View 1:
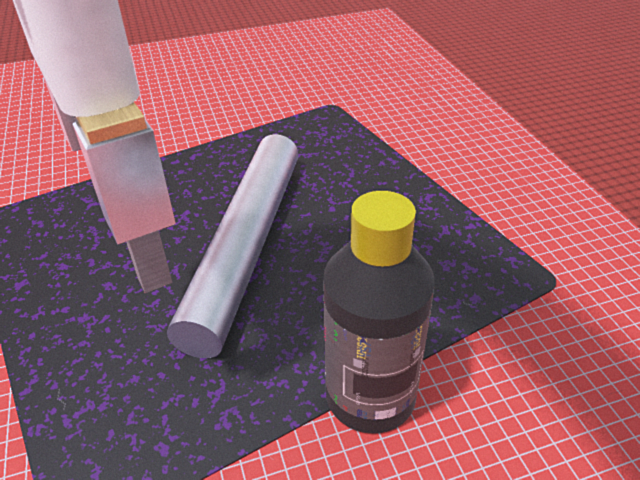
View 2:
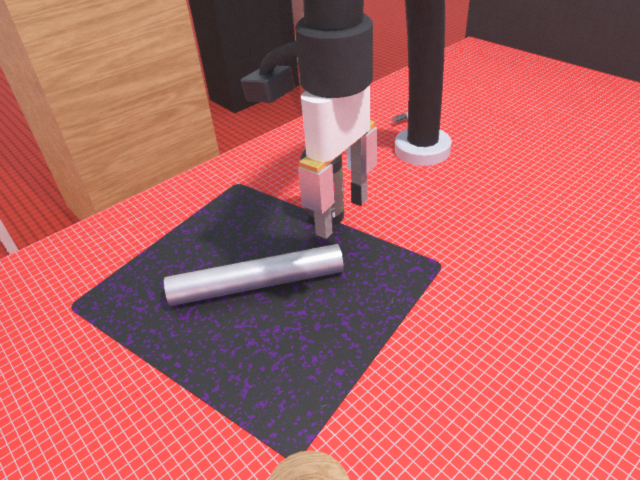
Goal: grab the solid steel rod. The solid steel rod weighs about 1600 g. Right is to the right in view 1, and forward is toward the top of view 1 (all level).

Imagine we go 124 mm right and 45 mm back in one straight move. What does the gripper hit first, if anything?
The bottle
